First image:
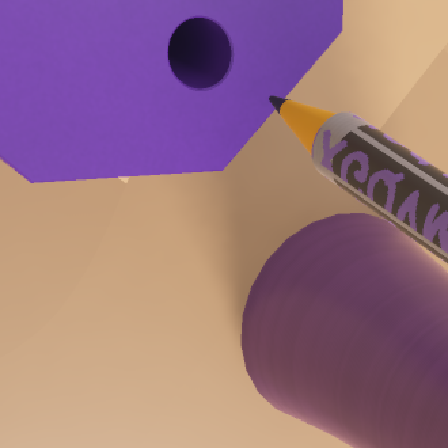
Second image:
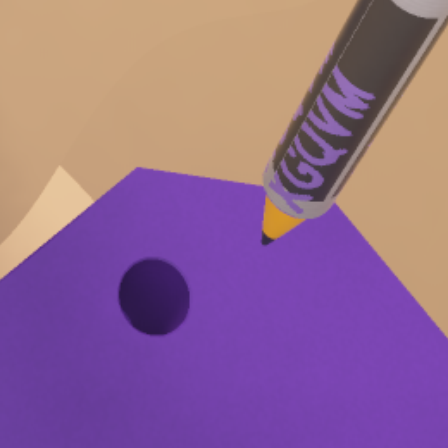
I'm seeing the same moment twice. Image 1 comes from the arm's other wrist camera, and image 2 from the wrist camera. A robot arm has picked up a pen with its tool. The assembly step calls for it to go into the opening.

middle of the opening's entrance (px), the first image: [201, 54]
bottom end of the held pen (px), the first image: [271, 98]
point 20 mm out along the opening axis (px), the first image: [268, 85]
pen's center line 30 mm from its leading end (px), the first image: [424, 203]
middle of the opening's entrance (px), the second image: [155, 296]
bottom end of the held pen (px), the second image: [264, 242]
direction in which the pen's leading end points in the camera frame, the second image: [-0.26, 0.64, 0.72]
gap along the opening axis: 27.3 mm
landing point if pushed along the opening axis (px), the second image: [181, 299]
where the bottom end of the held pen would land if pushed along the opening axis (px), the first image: [177, 54]

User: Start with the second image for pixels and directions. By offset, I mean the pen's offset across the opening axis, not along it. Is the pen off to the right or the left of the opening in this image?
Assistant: The right

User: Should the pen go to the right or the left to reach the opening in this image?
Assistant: The left

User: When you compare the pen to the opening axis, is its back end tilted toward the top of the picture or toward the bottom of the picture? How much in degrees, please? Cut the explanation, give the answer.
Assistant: up, 10°

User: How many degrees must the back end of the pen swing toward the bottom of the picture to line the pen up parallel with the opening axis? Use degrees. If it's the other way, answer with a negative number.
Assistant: 10

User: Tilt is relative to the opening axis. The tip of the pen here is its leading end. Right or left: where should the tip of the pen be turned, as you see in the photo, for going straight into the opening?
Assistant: left

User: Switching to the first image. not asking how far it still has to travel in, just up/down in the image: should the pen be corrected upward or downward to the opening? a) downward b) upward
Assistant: b
